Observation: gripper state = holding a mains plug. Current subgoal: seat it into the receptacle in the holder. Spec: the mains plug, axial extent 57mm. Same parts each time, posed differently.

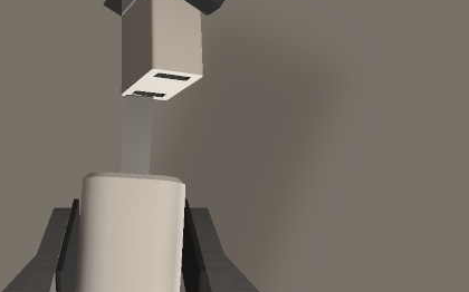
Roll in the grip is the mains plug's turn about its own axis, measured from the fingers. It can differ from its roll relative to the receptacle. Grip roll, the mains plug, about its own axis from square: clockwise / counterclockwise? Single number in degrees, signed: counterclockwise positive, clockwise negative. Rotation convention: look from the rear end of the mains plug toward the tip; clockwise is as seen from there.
0

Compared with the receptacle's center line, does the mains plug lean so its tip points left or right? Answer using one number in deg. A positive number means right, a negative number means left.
4
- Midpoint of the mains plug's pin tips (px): (139, 103)
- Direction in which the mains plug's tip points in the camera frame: [0.06, -1.00, 0.06]

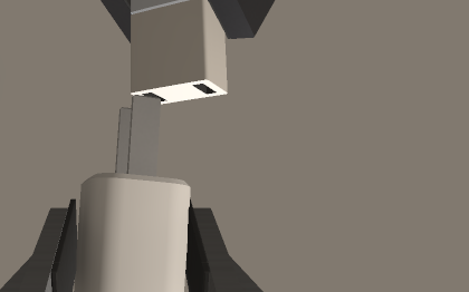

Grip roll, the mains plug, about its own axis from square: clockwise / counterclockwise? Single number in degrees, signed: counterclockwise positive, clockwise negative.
-14

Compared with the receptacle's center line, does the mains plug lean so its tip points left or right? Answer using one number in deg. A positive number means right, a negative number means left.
4
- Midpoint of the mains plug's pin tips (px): (139, 102)
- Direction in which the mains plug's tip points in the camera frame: [0.07, -1.00, 0.04]

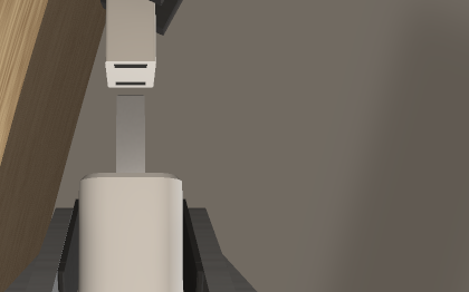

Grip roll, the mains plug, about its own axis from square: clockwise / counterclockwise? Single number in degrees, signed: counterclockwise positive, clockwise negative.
0

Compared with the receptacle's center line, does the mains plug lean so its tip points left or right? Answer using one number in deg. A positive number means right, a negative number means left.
0
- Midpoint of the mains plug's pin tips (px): (130, 103)
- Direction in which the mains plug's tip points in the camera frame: [0.00, -1.00, 0.08]

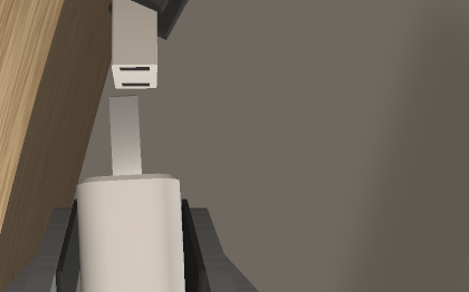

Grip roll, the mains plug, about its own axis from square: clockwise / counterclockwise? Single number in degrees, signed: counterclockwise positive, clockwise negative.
0

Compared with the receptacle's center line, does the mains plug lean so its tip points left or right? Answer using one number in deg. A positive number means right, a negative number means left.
-3
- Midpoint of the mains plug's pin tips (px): (123, 102)
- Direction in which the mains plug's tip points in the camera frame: [-0.05, -1.00, 0.04]

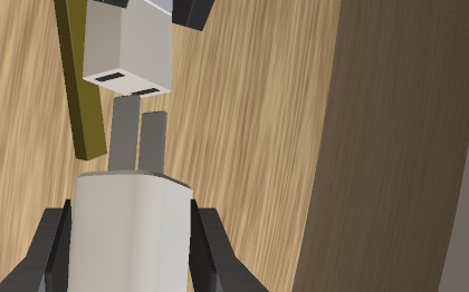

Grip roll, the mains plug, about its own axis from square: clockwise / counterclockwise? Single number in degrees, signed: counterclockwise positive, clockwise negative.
32

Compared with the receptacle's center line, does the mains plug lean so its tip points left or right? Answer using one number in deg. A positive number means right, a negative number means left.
2
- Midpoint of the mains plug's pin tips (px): (141, 104)
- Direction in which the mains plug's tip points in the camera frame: [0.07, -0.99, 0.10]

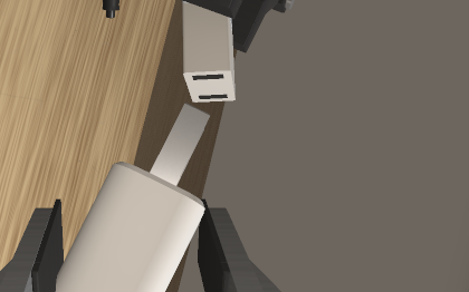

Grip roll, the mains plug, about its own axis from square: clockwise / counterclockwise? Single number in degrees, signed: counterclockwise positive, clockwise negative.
2

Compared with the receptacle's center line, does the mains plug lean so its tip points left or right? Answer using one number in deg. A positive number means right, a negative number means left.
26
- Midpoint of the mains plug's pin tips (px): (195, 115)
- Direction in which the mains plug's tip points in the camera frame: [0.45, -0.89, 0.04]

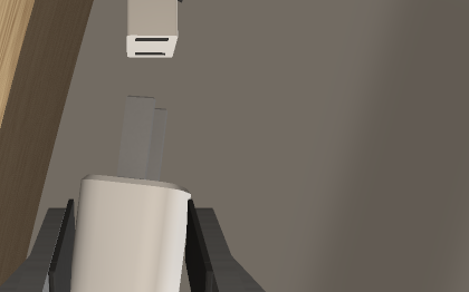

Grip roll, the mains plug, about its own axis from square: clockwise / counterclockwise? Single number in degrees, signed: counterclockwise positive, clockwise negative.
15

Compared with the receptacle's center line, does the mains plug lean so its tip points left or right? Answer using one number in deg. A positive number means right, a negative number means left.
7
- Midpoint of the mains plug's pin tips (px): (148, 102)
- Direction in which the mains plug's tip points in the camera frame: [0.12, -0.99, -0.03]

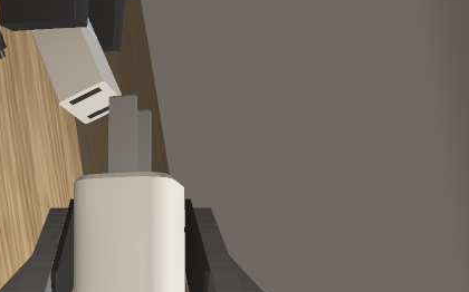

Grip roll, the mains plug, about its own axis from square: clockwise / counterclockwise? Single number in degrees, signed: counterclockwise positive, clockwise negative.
16

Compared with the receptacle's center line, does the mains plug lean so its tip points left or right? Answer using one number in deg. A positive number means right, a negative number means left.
22
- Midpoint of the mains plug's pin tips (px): (130, 103)
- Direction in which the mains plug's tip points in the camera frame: [0.00, -1.00, 0.08]
